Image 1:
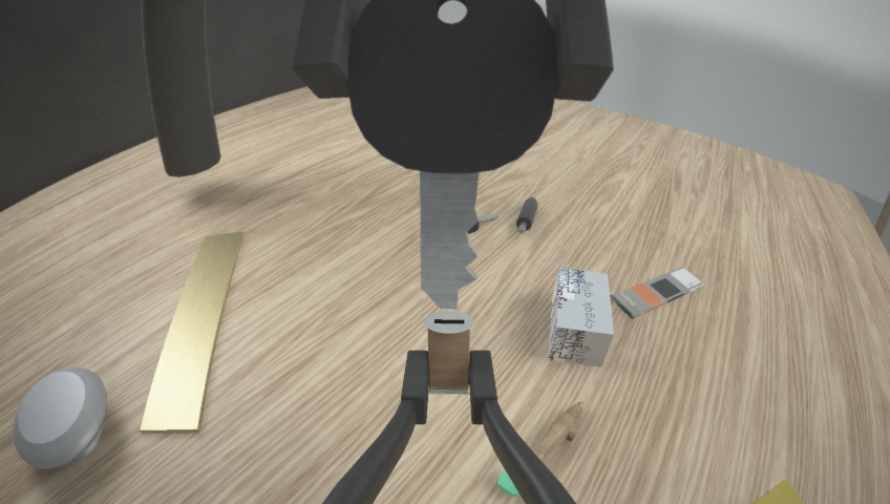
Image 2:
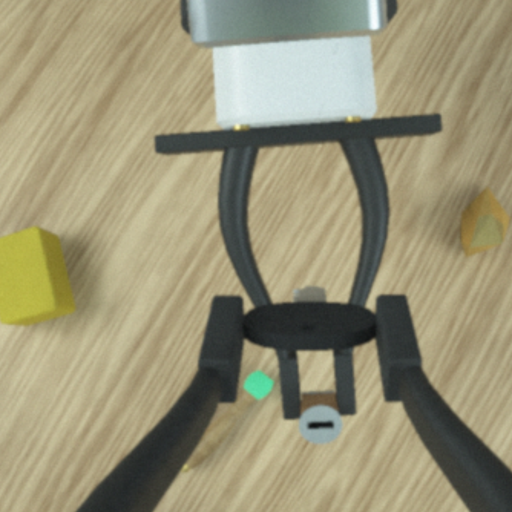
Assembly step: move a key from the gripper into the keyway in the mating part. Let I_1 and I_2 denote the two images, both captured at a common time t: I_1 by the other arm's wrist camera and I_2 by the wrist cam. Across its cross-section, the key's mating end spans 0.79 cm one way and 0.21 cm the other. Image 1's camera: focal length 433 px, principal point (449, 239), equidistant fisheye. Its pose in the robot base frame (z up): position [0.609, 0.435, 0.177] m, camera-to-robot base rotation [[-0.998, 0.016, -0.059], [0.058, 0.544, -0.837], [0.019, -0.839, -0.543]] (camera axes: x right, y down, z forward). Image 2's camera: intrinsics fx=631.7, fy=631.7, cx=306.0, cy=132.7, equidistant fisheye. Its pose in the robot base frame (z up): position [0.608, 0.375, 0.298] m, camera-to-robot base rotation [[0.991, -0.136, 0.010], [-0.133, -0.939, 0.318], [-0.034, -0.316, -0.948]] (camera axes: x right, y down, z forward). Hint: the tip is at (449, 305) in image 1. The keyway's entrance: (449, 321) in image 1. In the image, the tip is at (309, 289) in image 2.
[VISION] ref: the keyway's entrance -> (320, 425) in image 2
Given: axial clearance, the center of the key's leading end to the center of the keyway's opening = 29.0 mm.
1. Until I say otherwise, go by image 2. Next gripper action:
Turn the key 2 deg counterclockwise, as seen from its tail end. Move the key 0.8 mm right and 51.7 mm away from the camera. Then guide it straight in.
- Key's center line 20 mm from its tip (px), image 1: (450, 167)
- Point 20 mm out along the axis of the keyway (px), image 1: (449, 254)
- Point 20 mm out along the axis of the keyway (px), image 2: (322, 452)
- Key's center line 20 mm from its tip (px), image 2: (309, 308)
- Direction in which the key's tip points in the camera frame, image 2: [0.00, 0.03, 1.00]
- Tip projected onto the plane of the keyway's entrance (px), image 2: (308, 269)
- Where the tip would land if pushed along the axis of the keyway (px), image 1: (448, 451)
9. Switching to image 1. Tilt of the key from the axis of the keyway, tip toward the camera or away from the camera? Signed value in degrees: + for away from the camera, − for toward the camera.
0
